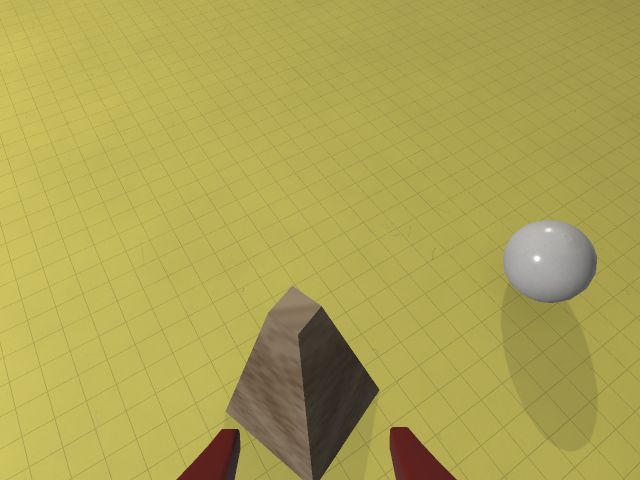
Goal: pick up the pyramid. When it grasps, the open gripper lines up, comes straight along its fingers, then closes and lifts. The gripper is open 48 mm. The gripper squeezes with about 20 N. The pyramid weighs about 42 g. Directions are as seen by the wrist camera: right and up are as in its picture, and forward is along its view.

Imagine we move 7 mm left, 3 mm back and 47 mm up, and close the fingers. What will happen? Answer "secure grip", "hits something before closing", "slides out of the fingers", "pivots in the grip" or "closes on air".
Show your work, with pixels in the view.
Open fingertips: [214, 292] and [367, 291]
Their height above the table: 58 mm
Way in: clear.
The fingers overlap it by 37 mm from their tips.
Width at the pads: 23 mm
Once gripped, the pads press on it about 20° from head-on.
Weight: about 42 g
Center of mass: [302, 382]
The pads can hold that.
Answer: secure grip

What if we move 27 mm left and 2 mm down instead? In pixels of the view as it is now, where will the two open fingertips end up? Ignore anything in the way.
[156, 443] and [306, 441]
